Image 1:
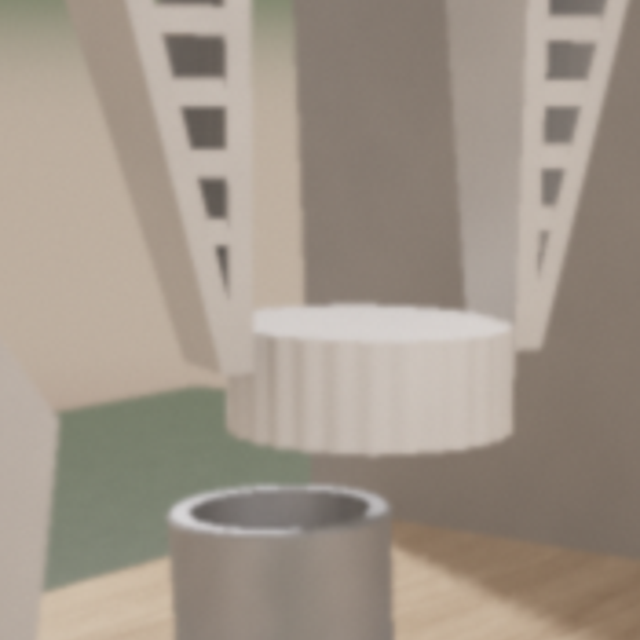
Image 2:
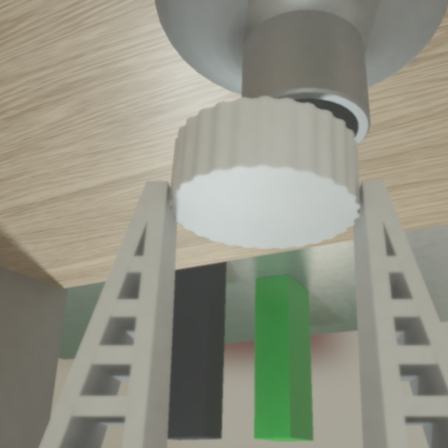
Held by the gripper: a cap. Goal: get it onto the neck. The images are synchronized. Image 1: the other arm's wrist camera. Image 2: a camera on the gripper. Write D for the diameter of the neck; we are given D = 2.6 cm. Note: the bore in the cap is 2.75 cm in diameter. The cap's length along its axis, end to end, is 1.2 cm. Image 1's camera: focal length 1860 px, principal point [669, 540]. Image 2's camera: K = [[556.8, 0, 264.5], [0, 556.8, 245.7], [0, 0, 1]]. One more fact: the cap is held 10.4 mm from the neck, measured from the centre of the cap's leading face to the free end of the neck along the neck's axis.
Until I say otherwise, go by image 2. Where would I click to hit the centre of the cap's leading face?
[266, 152]

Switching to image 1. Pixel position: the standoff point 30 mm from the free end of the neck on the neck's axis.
[269, 253]

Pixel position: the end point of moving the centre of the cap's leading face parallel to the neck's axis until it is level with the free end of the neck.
[373, 515]

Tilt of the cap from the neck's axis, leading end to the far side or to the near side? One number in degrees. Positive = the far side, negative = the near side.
-0.4

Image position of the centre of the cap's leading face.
[371, 427]

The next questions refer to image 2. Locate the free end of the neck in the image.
[305, 130]

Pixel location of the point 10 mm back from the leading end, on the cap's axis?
[264, 202]

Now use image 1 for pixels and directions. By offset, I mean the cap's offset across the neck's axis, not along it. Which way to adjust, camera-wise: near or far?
Far.

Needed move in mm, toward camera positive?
-5 mm

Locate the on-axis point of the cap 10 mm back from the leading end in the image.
[371, 341]

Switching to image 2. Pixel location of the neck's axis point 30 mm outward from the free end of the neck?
[309, 272]

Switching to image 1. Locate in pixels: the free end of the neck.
[280, 508]

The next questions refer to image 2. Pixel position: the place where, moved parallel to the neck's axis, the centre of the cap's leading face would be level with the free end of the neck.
[266, 104]

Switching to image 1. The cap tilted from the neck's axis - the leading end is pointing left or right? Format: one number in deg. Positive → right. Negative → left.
-1.6

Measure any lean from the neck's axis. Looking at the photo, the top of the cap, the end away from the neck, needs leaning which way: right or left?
left

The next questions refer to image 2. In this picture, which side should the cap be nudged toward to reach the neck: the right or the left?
It should be nudged toward the right.

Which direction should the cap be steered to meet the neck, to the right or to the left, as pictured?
It should be steered to the right.
